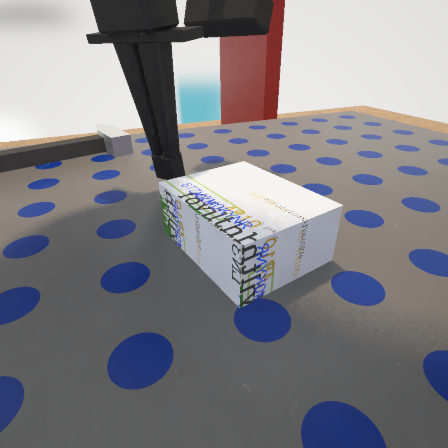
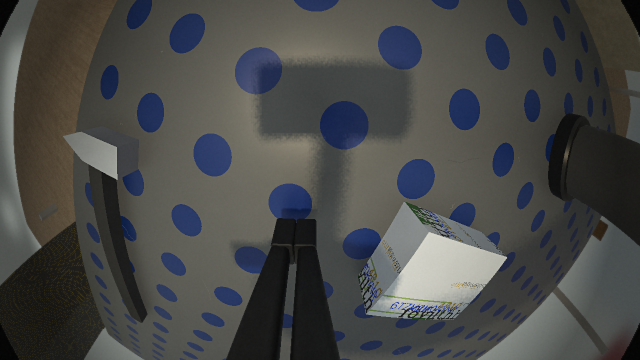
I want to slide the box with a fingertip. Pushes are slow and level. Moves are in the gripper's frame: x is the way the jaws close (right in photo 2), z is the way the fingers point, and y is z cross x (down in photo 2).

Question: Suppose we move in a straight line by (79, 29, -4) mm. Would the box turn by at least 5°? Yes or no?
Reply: No
